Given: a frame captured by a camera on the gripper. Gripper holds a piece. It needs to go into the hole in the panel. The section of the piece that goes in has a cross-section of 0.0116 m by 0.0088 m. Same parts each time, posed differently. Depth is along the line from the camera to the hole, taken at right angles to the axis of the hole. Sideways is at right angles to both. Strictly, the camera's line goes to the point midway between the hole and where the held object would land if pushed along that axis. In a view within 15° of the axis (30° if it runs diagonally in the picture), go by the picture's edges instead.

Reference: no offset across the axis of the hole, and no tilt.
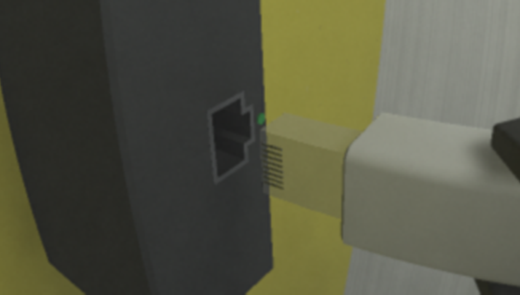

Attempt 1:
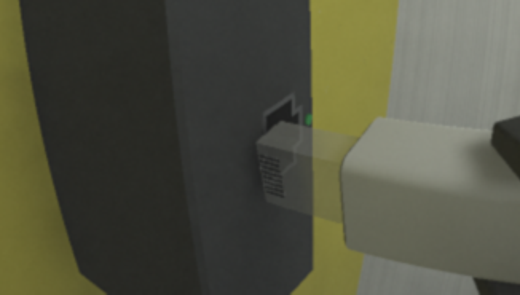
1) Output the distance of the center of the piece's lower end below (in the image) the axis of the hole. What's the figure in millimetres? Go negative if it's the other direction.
+3.7

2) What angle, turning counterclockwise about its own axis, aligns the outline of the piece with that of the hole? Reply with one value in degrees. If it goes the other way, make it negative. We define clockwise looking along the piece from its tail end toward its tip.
-5

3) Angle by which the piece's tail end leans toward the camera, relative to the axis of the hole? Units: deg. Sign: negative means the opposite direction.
+1

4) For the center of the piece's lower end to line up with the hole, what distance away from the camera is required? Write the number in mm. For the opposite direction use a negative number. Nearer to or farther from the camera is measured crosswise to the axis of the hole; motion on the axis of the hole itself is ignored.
+2.4

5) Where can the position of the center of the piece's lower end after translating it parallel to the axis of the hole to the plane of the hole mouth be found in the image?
(266, 159)

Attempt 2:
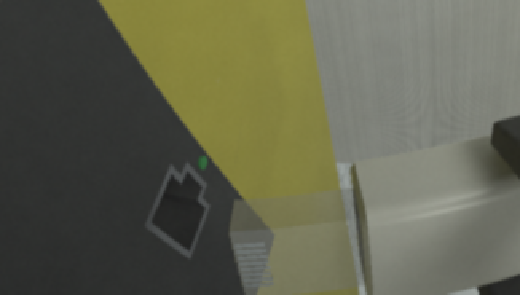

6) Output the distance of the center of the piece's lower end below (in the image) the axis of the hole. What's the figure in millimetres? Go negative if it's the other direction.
+2.9

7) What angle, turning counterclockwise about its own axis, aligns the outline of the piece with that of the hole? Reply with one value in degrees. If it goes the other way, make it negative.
+33

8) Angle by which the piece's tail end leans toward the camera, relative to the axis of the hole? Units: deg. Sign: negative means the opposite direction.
-12

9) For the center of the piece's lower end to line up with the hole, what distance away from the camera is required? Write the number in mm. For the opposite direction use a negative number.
+0.7

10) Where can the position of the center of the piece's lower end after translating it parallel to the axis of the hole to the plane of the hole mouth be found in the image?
(172, 233)

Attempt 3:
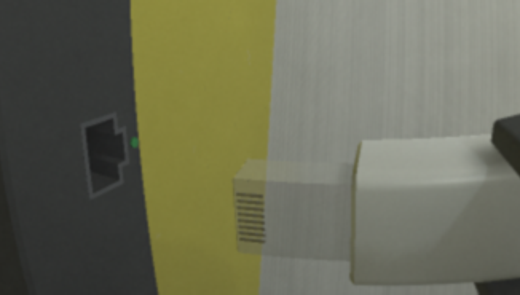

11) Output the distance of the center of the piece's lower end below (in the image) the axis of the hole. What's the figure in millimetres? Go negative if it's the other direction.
+2.8

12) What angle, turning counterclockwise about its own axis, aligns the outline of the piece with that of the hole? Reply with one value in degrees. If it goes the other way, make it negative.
-1

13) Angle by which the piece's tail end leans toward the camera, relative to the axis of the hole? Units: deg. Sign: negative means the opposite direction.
-8

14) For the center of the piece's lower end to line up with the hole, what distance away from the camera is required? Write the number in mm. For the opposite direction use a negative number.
+4.8

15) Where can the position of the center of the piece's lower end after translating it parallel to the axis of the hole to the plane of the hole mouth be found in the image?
(80, 165)

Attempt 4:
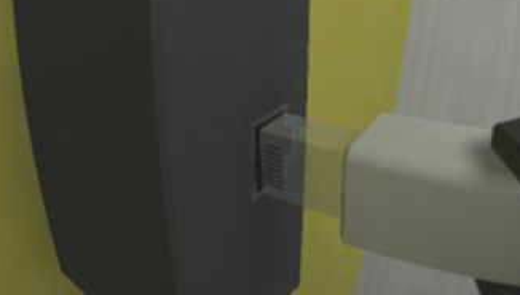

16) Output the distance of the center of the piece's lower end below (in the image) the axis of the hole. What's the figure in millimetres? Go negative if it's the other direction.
-0.1

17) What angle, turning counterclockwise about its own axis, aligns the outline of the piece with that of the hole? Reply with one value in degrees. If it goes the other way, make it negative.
-2

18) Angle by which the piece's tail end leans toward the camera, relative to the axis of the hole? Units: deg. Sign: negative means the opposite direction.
0

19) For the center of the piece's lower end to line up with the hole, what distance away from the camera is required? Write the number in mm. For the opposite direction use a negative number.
-0.2

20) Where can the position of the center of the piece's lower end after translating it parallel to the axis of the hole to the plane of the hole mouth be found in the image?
(270, 152)

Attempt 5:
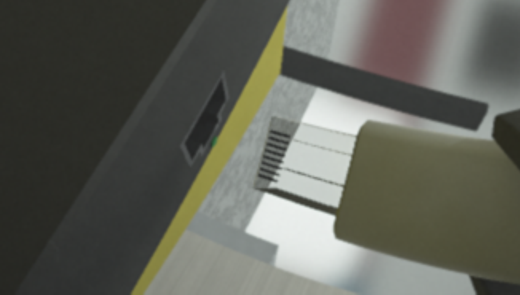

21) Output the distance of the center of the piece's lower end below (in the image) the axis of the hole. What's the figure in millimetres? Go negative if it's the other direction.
+1.1

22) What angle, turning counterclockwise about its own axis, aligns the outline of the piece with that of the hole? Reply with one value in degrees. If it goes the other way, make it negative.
-28

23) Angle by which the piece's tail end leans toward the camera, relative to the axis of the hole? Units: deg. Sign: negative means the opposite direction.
+21

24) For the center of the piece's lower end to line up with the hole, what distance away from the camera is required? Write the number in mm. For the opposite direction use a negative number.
-3.1

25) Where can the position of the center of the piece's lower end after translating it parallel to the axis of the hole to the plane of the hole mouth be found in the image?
(209, 128)

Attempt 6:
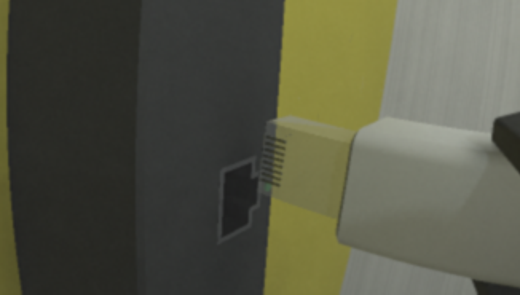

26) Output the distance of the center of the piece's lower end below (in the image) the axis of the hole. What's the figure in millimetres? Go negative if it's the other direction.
-9.3

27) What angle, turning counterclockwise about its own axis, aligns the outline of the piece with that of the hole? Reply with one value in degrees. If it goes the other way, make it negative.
+3

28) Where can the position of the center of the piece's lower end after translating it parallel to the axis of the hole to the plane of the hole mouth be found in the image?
(242, 144)

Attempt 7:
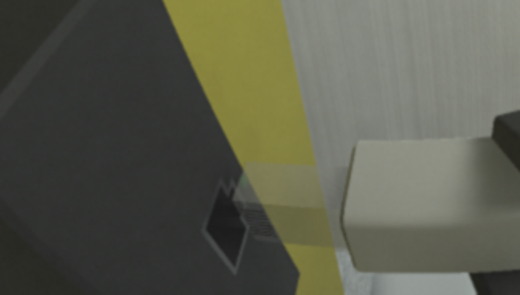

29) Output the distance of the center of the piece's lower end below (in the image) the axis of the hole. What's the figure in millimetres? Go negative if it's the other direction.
-4.2

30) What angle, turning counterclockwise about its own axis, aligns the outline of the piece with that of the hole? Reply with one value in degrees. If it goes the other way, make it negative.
0

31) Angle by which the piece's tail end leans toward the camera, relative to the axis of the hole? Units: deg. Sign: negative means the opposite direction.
+1

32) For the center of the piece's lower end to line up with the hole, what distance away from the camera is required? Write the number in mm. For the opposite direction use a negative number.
-0.6

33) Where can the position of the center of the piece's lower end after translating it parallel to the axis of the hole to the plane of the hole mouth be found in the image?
(231, 201)
